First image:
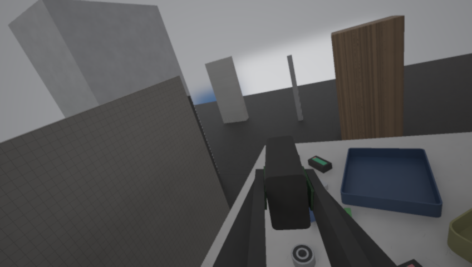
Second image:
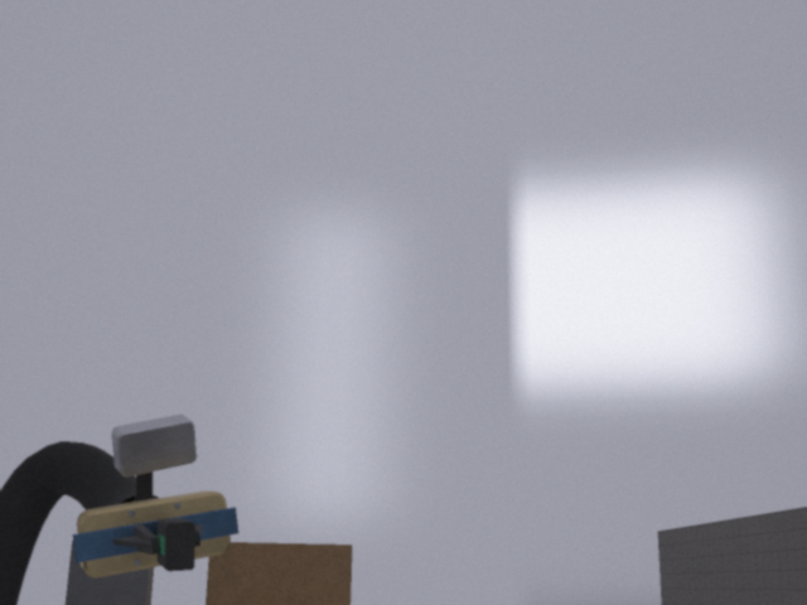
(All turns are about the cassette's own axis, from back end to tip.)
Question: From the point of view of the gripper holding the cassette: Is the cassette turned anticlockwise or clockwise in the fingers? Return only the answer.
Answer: anticlockwise
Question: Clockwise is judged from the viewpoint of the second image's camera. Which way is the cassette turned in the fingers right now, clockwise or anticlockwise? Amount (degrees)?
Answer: clockwise, 7 deg
